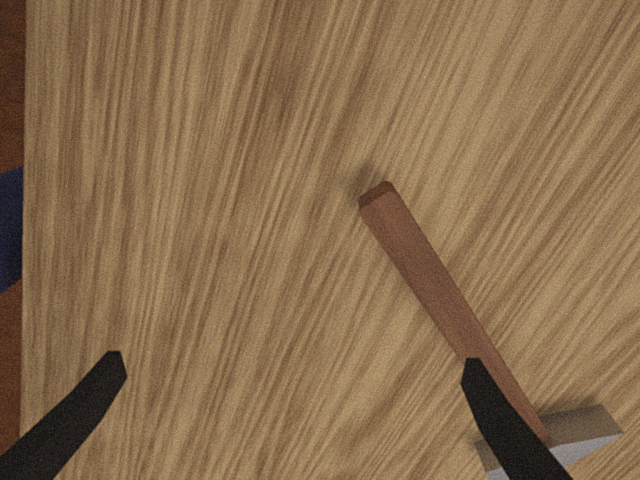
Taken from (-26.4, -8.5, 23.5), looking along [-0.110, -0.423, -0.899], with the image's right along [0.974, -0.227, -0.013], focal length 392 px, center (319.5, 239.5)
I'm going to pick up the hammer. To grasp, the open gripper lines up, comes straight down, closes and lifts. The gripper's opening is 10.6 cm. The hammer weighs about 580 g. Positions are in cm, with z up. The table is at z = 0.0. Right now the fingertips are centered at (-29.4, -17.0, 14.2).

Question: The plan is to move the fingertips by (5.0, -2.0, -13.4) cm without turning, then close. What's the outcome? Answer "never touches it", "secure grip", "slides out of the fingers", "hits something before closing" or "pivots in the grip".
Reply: pivots in the grip

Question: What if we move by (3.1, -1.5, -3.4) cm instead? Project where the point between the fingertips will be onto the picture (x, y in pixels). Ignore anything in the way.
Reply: (383, 320)

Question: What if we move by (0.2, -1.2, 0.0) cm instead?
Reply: (307, 395)

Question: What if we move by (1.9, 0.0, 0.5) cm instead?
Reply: (352, 368)

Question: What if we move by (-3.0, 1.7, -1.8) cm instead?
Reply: (201, 306)

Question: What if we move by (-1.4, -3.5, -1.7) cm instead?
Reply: (285, 408)

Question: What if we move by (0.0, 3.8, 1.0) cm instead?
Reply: (250, 284)

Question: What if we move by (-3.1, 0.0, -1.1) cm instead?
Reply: (209, 358)
